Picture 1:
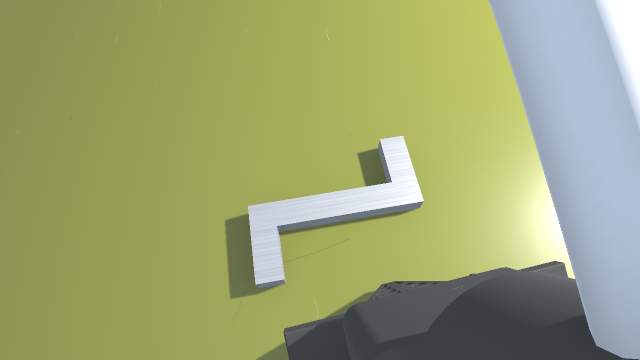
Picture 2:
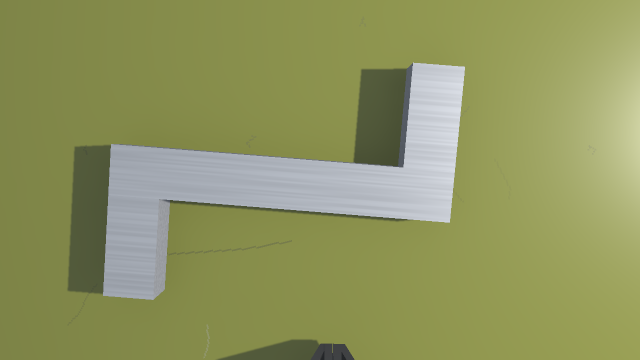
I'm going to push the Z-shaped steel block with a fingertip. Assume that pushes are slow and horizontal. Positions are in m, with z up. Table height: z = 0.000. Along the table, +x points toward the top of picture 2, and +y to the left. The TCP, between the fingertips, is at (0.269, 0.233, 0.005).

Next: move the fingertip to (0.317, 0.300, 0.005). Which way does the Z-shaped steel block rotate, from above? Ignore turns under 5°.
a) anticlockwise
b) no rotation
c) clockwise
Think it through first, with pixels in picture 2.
The push goes from (332, 349) to (96, 183).
In picture 2, it goes mostly left.
The center of mass is at (282, 182).
The push's line passes below the center of mass.
Pushing left, below the center of mass, turns it clockwise.
Answer: c
